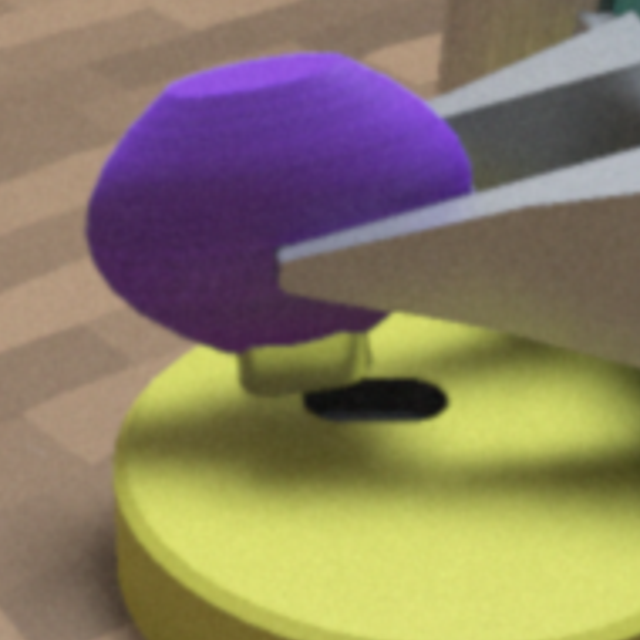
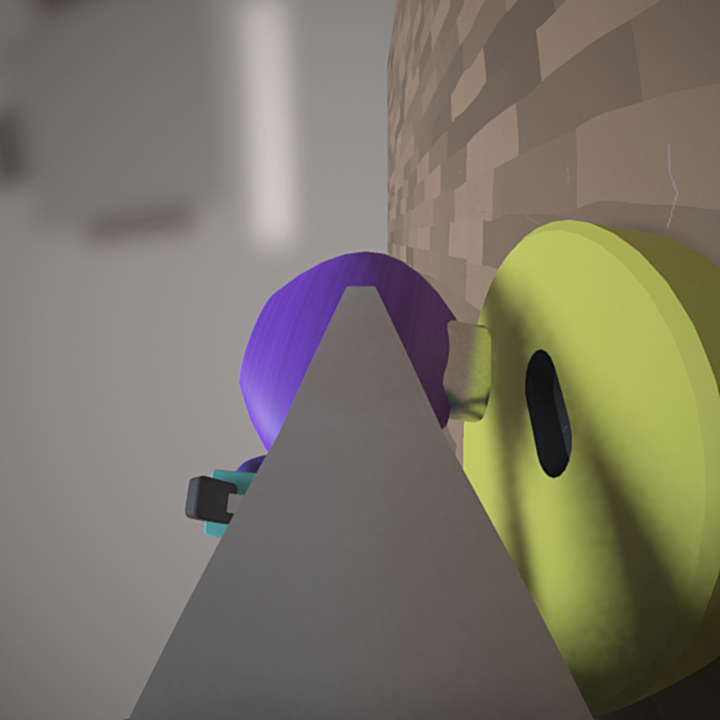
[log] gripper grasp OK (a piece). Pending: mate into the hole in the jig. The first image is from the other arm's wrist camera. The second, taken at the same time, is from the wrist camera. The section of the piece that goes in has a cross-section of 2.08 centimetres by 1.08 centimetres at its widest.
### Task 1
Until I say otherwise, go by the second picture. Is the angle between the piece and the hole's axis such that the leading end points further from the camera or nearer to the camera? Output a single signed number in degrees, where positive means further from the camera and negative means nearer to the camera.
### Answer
-5

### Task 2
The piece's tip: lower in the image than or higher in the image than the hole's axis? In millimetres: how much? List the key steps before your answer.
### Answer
Leading end at x=483, y=373, hole at x=546, y=412
Gap along the axis ≈ 8.2 mm
Pushed straight in, it lands at x=521, y=372
Its miss has a component of 40.2 px toward the top of the picture
Scale that way ≈ 5.31 px/mm
Offset = 40.2 / 5.31 = 7.6 mm
So: 7.6 mm higher

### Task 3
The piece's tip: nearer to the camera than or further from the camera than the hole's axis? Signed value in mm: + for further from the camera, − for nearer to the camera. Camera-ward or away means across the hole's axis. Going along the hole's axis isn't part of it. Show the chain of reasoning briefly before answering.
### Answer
The second picture: leading end at x=483, y=373, hole at x=546, y=412
The first picture: leading end at x=306, y=373, hole at x=375, y=399
Let g be the gap along the axis, d the offset away from the second picture's camera, and s the offset downward in the second picture
s ≈ -7.6 mm
In the second picture it looks 12.0 mm out along the axis: 0.89 g + 0.46 d + 0.03 s = 12.0
In the first picture it looks 3.1 mm out along the axis: 0.85 g - 0.49 d - 0.18 s = 3.1
Solving: g = 8.2 mm, d = 10.7 mm
So: 10.7

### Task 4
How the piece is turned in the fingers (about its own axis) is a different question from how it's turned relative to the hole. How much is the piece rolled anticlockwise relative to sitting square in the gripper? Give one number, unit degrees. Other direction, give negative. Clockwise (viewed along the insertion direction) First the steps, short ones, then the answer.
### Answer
Across its leading end, its midline runs from x=482, y=417 to x=484, y=334
Square in the fingers, that would run from x=484, y=413 to x=482, y=338
So it's rolled about 9° clockwise
So: -9

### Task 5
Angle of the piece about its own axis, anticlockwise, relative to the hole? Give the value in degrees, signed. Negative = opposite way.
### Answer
0

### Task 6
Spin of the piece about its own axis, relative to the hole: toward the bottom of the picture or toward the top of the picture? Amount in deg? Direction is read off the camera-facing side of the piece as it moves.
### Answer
0°

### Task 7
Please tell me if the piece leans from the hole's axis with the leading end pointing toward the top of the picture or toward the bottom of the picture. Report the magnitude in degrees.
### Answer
10° down
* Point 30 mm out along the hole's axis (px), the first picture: x=389, y=219
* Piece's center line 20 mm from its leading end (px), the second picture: x=384, y=357
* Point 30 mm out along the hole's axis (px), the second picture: x=375, y=417
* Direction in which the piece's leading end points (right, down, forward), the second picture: [0.98, 0.15, -0.11]
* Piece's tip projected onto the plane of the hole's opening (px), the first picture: x=304, y=420

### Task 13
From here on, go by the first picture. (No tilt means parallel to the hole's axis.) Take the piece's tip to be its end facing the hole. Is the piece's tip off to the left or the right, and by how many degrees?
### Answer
The right, 11°

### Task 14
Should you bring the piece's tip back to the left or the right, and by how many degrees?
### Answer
The left, 11°

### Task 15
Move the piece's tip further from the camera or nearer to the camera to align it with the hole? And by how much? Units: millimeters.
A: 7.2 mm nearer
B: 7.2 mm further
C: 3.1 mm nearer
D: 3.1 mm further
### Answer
B

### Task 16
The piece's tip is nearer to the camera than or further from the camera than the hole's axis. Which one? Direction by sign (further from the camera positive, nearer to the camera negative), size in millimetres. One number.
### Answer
-7.2
